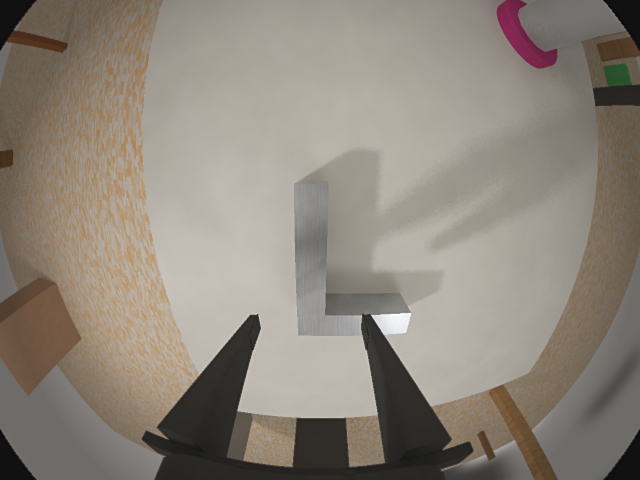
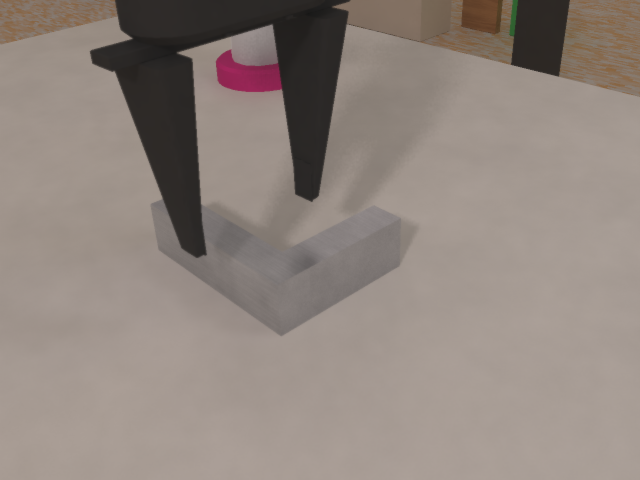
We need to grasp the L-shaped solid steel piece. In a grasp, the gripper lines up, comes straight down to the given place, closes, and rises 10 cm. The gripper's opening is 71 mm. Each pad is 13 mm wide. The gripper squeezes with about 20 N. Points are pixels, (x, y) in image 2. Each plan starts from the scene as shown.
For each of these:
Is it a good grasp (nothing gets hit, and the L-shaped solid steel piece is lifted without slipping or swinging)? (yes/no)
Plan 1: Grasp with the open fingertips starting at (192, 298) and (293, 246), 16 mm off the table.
yes
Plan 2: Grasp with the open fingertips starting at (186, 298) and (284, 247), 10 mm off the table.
yes
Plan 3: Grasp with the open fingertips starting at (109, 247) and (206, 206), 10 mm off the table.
no
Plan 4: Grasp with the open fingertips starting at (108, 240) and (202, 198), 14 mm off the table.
no
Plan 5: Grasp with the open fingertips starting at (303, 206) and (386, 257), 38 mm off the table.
no
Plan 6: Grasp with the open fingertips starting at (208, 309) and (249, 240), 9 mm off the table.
no
